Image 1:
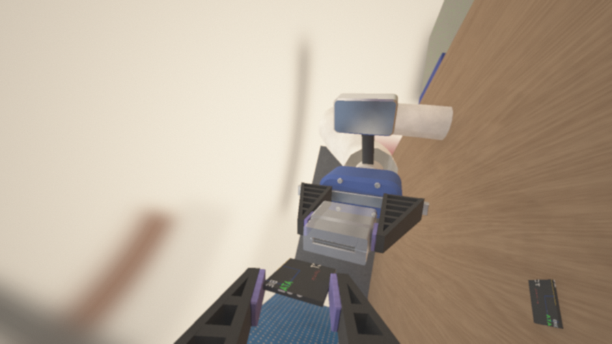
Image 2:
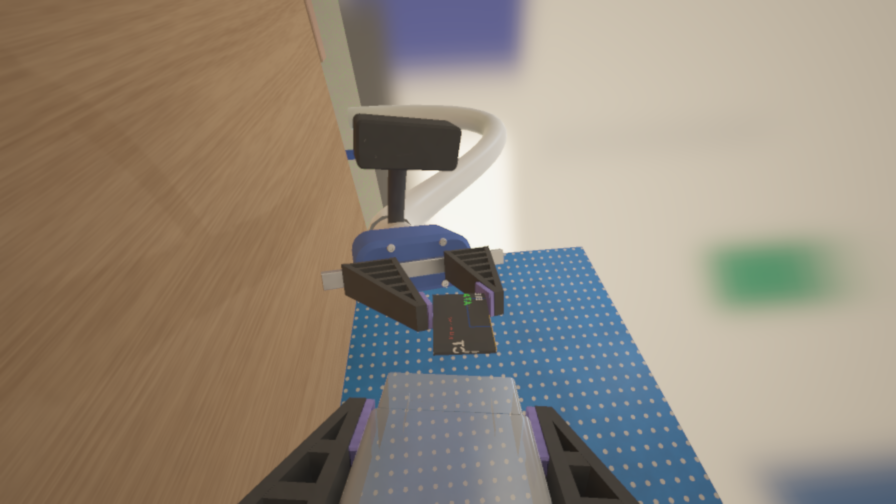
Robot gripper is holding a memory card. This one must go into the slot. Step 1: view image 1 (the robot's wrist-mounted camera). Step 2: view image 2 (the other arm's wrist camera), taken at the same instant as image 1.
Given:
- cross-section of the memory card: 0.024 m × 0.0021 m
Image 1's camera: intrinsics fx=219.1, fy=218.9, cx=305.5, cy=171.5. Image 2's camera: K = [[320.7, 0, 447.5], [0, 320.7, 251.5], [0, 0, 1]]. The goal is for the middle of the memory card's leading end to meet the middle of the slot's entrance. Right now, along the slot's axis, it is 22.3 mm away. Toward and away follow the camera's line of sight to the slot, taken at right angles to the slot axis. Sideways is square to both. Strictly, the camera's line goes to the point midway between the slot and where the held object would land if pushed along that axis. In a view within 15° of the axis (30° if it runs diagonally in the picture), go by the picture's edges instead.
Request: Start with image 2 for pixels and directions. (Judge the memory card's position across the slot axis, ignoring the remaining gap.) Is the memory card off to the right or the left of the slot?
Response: It's off to the right.
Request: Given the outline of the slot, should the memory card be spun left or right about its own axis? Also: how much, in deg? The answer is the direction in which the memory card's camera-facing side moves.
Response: 1° right
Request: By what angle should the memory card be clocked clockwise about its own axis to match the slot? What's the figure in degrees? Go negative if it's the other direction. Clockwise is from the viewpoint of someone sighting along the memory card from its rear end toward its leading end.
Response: -1
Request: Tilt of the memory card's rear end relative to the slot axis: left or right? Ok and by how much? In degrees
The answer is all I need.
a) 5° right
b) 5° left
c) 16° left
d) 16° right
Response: b
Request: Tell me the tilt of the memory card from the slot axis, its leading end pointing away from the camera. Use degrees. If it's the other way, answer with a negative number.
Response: 17
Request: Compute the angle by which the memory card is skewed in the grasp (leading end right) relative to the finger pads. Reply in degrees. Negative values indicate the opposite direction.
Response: -16
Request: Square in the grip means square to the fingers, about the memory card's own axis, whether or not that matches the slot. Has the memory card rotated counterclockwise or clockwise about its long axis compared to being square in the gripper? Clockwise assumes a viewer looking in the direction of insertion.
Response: clockwise
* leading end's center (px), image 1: (312, 265)
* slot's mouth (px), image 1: (333, 245)
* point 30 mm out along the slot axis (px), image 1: (316, 277)
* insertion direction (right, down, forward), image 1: [0.37, -0.21, 0.90]
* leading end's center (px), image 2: (465, 353)
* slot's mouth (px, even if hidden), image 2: (450, 397)
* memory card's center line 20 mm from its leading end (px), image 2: (460, 314)
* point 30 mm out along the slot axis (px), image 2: (452, 341)
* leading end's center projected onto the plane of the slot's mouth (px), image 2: (466, 397)
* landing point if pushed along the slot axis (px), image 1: (325, 243)
